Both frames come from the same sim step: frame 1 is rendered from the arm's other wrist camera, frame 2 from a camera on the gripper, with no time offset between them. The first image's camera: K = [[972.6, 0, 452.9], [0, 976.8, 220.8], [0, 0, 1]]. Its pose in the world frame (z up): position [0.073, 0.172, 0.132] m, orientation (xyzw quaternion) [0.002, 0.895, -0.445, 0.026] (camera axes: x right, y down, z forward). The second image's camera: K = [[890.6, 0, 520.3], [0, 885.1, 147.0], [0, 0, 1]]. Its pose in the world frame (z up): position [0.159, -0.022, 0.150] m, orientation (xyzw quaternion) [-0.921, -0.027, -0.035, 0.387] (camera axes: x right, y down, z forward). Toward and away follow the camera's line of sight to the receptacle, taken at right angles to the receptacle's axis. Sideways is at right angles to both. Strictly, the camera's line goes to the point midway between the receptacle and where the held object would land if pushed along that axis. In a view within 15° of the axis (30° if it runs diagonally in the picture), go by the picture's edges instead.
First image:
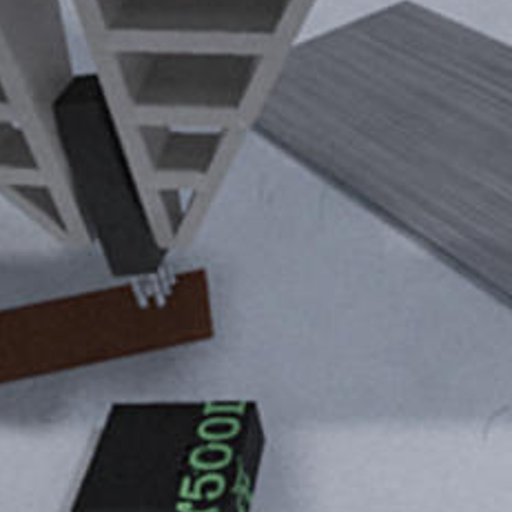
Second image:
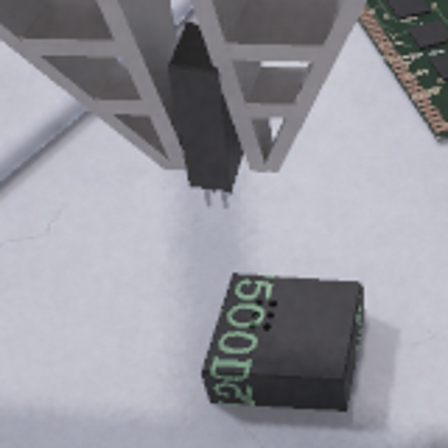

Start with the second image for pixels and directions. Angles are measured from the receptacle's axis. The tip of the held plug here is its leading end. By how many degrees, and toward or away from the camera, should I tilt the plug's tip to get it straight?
6 degrees, toward the camera.

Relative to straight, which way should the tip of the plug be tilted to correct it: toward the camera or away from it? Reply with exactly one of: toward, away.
toward

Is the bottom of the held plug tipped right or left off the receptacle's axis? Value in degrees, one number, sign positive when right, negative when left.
-3

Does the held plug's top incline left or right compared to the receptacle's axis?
Right

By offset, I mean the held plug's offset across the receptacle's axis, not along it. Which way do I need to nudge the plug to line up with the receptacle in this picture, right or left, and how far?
Right, 2.4 mm

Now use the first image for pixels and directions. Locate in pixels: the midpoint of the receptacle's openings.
(191, 458)

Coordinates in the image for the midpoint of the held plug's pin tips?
(158, 293)

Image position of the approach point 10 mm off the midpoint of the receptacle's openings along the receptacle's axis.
(178, 416)

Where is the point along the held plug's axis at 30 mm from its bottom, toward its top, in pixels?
(86, 96)

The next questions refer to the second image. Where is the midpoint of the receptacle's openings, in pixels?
(263, 314)

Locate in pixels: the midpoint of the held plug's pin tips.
(221, 192)

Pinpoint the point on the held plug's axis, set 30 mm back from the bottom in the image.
(202, 53)

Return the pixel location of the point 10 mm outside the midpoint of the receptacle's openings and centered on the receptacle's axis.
(256, 281)

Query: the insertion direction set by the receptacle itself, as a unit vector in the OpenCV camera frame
[-0.09, 0.71, 0.70]

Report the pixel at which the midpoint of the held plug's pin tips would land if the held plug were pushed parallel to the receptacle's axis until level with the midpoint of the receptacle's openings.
(249, 317)

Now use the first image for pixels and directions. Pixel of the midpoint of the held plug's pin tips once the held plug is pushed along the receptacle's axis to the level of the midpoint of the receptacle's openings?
(207, 454)
